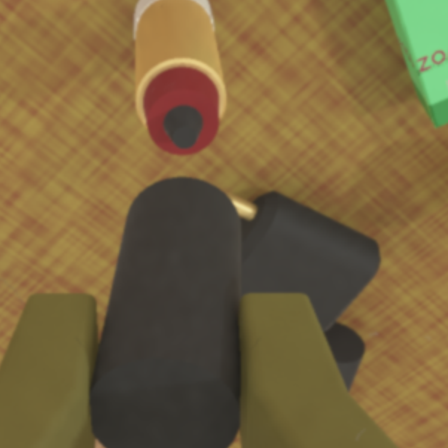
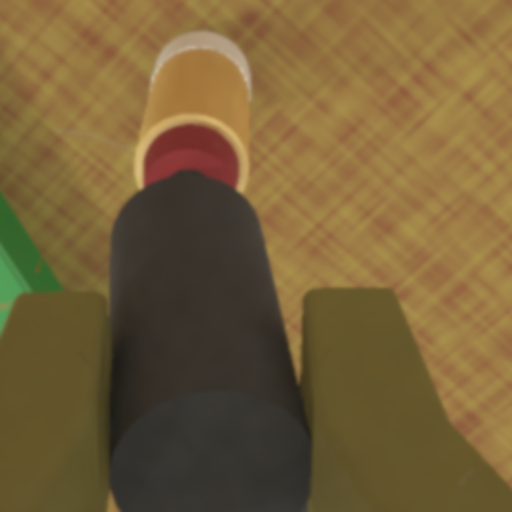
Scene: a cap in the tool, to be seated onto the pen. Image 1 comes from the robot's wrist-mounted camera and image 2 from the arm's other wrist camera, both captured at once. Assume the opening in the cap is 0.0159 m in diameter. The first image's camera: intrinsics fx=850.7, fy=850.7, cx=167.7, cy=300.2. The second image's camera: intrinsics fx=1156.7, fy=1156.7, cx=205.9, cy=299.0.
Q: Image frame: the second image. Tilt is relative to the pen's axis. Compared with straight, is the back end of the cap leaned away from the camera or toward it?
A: Away from the camera
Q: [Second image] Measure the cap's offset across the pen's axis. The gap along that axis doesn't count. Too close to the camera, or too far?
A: Too close.
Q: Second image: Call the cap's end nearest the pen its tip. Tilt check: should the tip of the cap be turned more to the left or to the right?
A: right
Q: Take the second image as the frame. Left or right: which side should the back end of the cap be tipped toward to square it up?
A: Left
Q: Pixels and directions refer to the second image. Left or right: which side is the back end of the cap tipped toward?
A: Right
